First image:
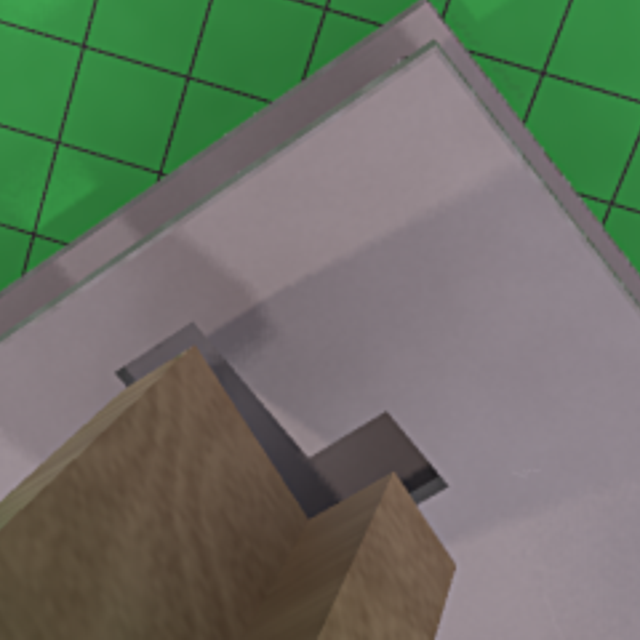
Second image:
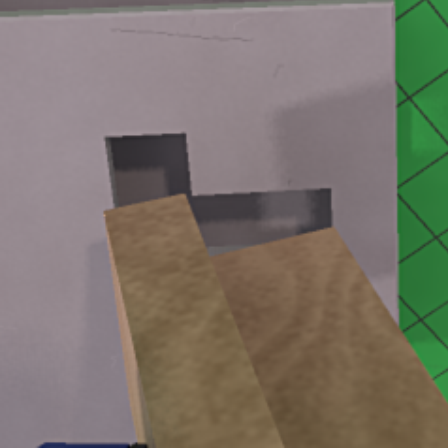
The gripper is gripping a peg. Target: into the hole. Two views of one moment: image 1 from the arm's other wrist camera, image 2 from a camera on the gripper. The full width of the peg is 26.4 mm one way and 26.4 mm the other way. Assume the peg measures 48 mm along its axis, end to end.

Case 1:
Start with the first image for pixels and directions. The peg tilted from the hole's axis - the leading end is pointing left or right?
right
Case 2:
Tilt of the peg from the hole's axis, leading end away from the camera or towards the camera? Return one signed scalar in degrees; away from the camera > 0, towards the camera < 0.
12
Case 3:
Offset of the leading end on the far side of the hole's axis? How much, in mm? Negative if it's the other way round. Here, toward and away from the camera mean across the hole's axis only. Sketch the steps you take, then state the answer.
The first image: leading end at [241, 499], hole at [243, 452]
The second image: leading end at [231, 282], hole at [225, 225]
Let g be the gap along the axis, d the offset away from the first image's camera, and s the offset to the right in the first image
s ≈ 0.3 mm
In the first image it looks 3.8 mm out along the axis: 0.58 g + 0.81 d = 3.8
In the second image it looks 6.5 mm out along the axis: 0.56 g - 0.43 d + 0.7 s = 6.5
Solving: g = 9.6 mm, d = -2.2 mm
Answer: -2.2
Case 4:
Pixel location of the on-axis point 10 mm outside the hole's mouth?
[235, 522]
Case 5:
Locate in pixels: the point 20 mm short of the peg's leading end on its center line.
[162, 612]
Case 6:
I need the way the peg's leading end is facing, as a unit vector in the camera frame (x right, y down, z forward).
[0.32, -0.06, 0.94]
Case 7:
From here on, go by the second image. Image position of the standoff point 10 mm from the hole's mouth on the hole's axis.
[217, 274]
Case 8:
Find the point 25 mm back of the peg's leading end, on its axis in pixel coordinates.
[289, 425]
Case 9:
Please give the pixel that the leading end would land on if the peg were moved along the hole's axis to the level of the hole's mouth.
[237, 236]
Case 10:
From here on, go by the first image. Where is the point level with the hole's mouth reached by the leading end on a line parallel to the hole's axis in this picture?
[248, 433]
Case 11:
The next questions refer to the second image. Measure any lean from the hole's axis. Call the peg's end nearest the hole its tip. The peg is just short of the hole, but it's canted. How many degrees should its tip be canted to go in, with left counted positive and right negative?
-17°
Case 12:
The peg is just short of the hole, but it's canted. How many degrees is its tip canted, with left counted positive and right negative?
+17°
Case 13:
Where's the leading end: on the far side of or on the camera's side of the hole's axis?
far side
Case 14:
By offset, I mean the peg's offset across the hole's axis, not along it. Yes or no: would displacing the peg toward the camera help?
Yes
